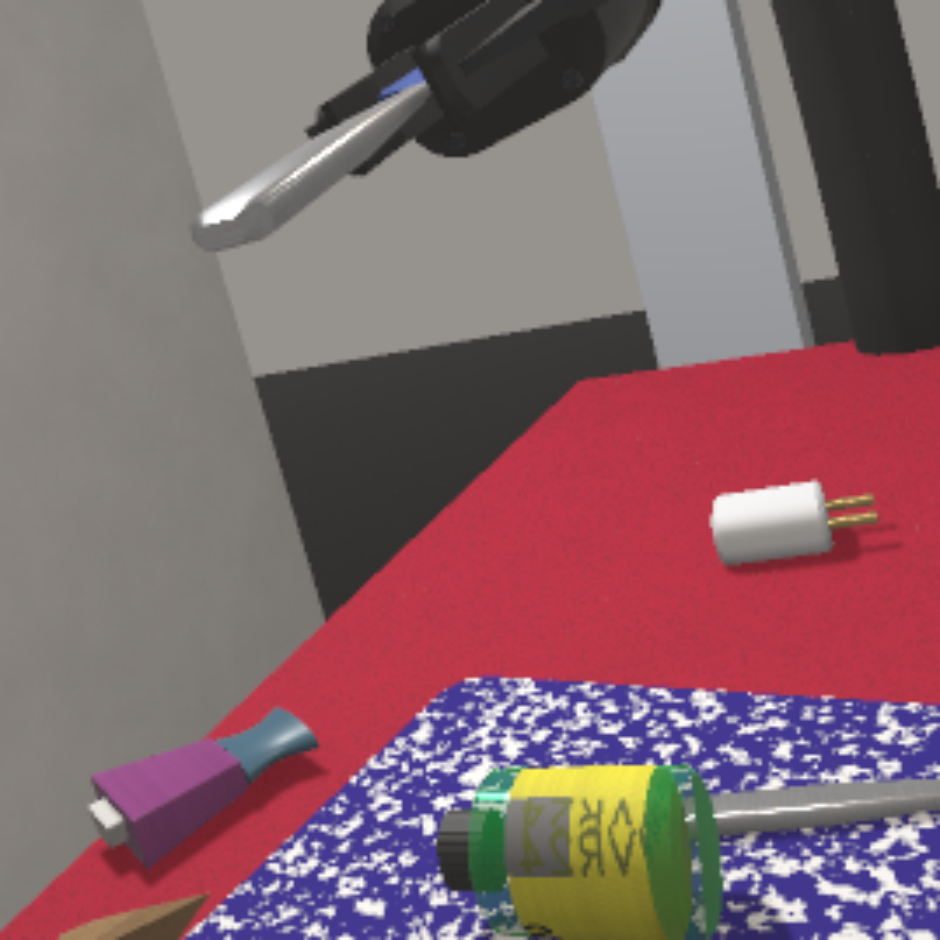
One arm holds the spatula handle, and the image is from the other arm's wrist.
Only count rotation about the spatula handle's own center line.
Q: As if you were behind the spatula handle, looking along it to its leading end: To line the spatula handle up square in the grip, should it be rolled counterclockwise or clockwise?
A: clockwise
